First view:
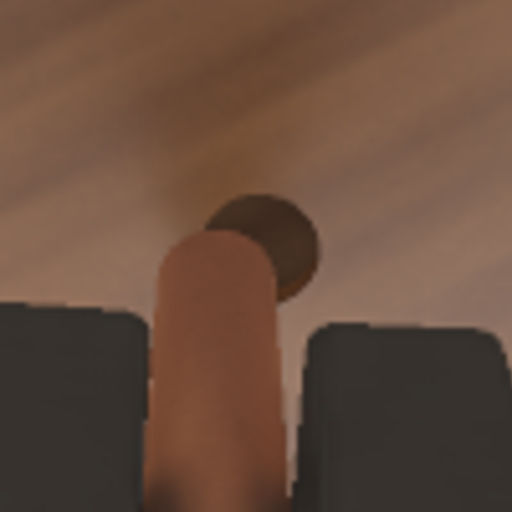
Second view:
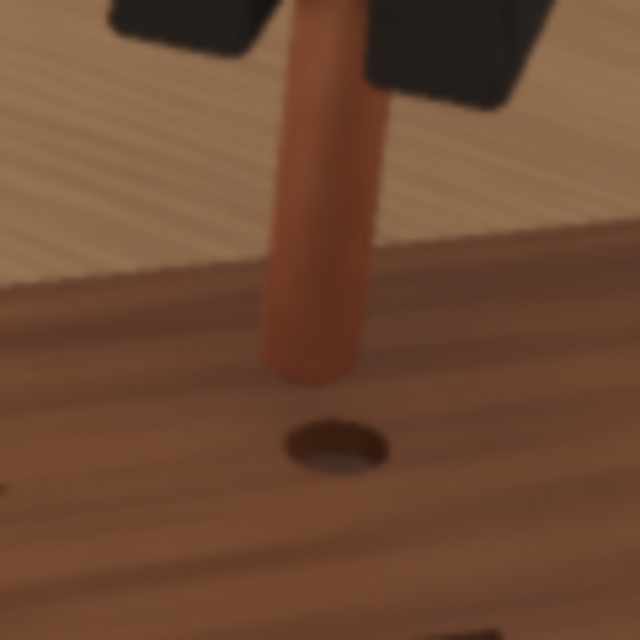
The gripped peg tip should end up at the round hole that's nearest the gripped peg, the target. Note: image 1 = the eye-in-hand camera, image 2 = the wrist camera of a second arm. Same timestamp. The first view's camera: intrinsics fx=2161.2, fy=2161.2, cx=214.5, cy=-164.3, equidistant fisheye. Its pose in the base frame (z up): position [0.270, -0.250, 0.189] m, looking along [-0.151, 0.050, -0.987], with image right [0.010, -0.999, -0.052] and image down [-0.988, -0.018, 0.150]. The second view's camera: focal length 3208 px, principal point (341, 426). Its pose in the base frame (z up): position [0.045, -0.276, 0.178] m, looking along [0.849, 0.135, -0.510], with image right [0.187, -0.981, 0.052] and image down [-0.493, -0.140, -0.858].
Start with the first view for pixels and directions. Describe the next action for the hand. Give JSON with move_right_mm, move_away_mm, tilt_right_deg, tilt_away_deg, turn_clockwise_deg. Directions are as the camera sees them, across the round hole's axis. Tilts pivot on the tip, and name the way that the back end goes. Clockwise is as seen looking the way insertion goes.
{"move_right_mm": 2.3, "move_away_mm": 0.1, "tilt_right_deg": -3, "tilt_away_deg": -2, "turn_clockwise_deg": 0}
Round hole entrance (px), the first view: (260, 250)
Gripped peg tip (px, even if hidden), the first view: (216, 277)
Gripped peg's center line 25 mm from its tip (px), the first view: (216, 479)
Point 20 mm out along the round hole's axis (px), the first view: (247, 382)
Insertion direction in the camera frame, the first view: [0.05, -0.15, 0.99]
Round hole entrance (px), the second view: (336, 446)
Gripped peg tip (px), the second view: (307, 368)
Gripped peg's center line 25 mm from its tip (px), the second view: (344, 27)
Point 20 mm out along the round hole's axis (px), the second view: (353, 177)
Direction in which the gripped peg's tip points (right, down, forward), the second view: [-0.10, 0.83, 0.54]
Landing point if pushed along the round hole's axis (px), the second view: (303, 439)
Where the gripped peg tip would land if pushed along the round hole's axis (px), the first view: (221, 245)
